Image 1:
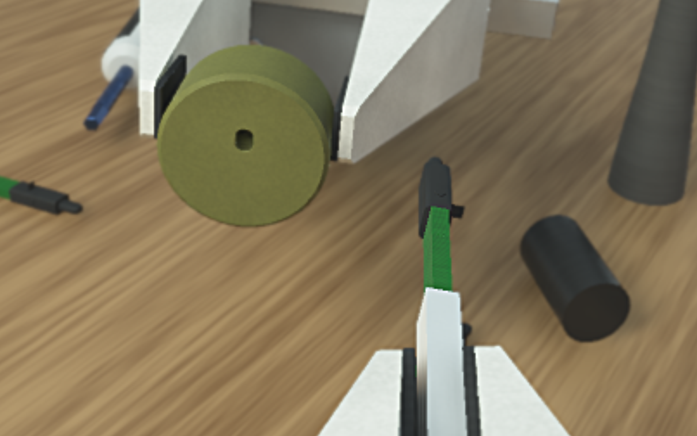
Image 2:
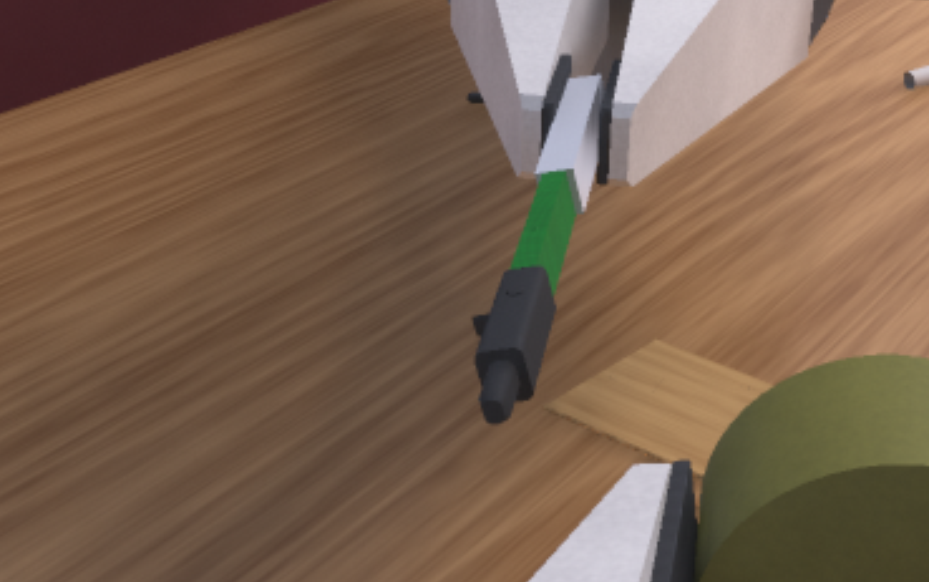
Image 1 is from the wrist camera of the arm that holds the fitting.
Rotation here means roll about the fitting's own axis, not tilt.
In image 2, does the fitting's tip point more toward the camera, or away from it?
Toward
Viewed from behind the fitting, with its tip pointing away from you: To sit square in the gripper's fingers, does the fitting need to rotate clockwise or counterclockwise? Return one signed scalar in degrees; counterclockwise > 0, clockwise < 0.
14
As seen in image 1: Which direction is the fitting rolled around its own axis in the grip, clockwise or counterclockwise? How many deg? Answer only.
Clockwise, 14°
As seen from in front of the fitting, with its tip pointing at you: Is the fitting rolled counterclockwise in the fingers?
Yes
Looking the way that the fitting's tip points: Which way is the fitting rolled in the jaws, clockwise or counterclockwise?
Clockwise
